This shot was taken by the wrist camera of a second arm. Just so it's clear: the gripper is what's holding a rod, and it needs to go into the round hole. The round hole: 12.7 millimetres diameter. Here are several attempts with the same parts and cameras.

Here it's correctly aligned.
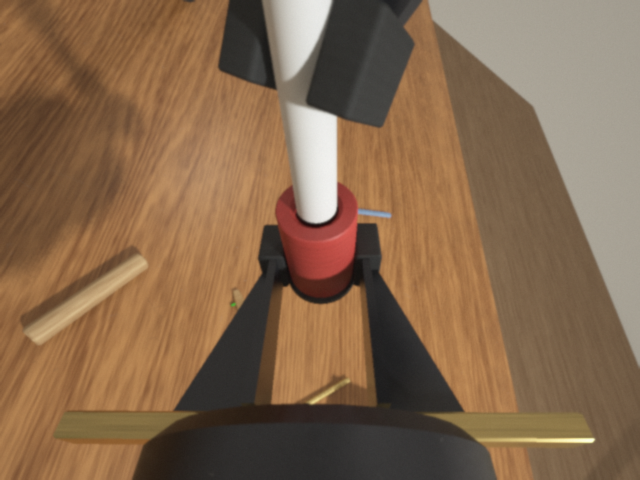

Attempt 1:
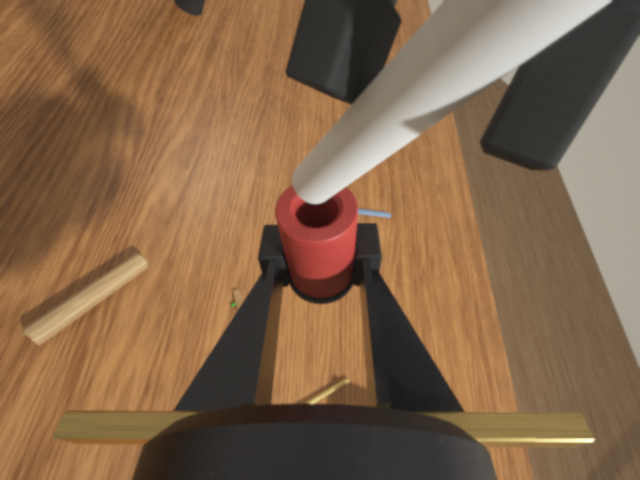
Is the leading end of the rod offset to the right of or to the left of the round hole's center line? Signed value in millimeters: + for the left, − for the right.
0.4
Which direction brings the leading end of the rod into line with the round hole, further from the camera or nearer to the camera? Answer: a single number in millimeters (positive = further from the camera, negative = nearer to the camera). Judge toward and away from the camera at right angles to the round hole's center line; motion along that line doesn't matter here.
0.0
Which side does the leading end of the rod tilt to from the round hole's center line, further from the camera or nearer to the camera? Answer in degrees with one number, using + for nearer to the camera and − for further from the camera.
-23.8
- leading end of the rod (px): (312, 182)
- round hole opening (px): (316, 207)

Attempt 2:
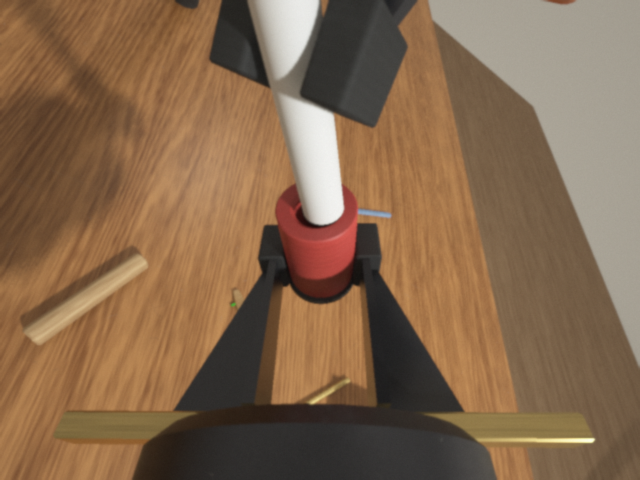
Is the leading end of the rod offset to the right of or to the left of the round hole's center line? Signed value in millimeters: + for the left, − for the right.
-1.9
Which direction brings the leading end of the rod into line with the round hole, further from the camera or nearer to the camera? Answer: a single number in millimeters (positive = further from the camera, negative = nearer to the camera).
1.3
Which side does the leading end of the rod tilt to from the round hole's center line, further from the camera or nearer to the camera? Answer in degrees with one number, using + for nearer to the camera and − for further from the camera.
3.0
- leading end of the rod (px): (323, 208)
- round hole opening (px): (316, 207)

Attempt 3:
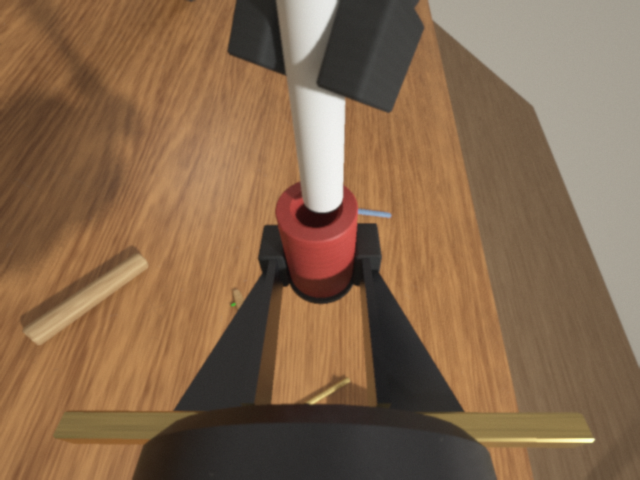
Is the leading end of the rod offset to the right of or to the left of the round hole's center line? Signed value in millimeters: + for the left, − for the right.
-1.9
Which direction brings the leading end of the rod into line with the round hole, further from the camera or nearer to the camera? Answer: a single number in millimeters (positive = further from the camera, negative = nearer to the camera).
-2.3
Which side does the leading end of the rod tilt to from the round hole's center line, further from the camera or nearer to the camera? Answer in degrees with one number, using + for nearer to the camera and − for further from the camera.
0.0
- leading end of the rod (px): (322, 196)
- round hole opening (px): (316, 207)

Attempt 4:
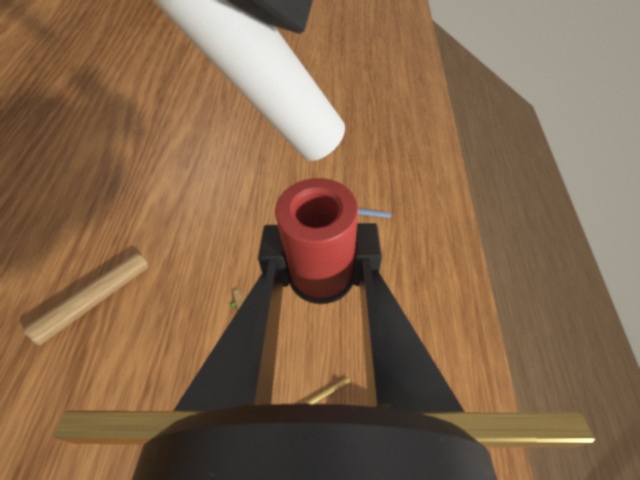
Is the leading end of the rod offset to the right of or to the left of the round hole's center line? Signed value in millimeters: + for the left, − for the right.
-2.4
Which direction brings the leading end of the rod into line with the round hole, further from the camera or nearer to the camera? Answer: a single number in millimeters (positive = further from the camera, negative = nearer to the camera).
1.8
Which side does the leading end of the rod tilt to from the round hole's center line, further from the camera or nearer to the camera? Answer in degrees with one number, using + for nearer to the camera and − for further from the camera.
-0.4
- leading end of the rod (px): (321, 138)
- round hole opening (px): (316, 207)

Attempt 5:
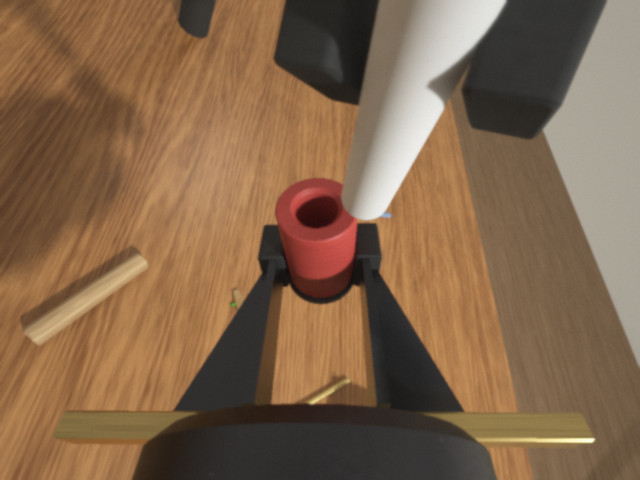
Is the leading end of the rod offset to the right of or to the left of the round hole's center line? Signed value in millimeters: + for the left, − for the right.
-12.4
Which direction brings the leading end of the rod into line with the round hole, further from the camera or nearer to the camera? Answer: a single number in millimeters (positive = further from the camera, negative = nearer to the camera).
7.3
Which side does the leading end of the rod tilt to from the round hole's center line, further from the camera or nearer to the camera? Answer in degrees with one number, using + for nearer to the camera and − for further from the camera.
-16.6
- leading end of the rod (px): (365, 197)
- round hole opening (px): (316, 207)

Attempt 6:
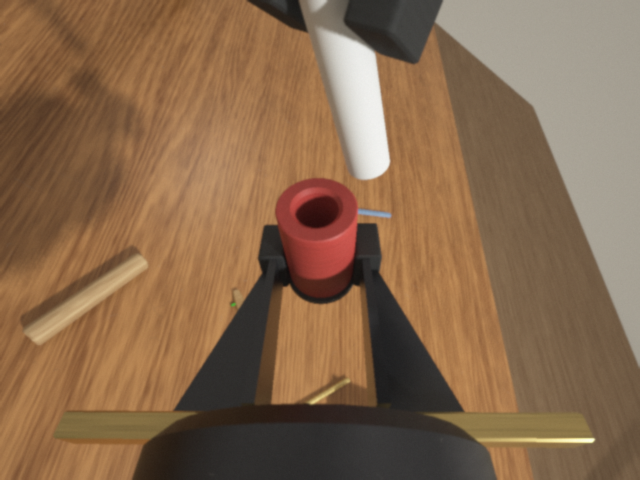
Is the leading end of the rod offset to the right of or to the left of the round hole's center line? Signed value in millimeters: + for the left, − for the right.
-13.8
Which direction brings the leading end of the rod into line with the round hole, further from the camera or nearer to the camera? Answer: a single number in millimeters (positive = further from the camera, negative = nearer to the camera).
-7.0
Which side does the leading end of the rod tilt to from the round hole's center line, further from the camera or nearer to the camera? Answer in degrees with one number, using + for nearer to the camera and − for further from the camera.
0.2
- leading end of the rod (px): (368, 163)
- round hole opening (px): (316, 207)

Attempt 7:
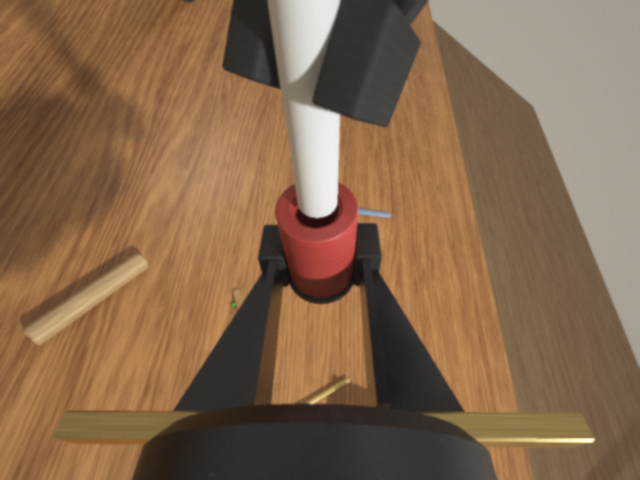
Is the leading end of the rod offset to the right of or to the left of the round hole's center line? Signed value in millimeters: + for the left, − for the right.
-0.4
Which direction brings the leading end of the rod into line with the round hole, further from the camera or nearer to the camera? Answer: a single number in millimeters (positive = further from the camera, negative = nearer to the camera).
-1.8
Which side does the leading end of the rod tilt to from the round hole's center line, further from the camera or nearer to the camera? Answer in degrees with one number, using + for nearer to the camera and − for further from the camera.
-3.2
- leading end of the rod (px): (317, 201)
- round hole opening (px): (316, 207)
